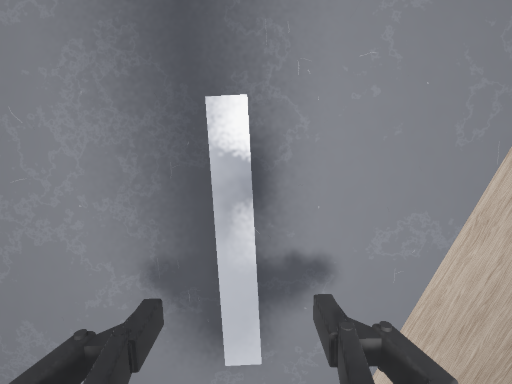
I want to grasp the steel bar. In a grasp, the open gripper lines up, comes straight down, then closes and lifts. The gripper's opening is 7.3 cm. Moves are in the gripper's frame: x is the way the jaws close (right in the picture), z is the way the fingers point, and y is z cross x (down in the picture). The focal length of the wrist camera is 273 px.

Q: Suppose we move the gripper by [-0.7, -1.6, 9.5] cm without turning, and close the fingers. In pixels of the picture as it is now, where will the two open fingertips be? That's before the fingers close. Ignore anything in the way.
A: [191, 227] and [280, 225]

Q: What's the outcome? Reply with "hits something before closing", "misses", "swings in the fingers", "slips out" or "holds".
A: holds

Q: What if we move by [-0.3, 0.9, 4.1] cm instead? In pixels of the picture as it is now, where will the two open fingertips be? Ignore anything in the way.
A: [180, 288] and [294, 285]

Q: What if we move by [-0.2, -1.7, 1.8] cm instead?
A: [167, 264] and [301, 260]

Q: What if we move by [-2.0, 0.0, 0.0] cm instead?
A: [123, 313] and [272, 309]

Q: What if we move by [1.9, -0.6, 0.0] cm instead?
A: [202, 298] and [352, 294]

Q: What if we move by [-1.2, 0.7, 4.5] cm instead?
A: [168, 282] and [280, 279]

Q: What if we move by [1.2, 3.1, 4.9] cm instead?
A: [208, 312] and [314, 309]

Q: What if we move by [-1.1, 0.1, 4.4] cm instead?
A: [169, 274] and [281, 271]

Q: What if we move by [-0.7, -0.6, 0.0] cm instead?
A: [148, 301] and [299, 297]
